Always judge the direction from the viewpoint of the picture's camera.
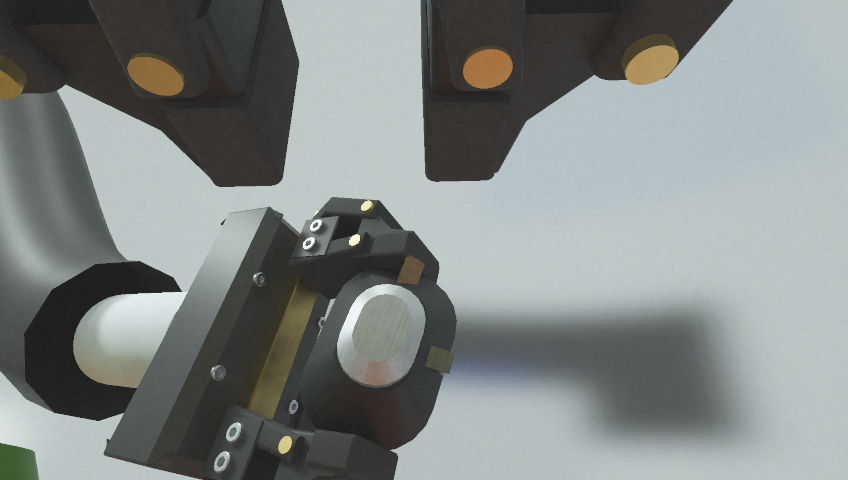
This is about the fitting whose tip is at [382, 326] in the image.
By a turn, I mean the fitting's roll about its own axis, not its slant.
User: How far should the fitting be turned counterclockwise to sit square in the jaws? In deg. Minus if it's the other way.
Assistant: 6

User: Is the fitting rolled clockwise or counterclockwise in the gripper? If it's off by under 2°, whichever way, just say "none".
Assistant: clockwise
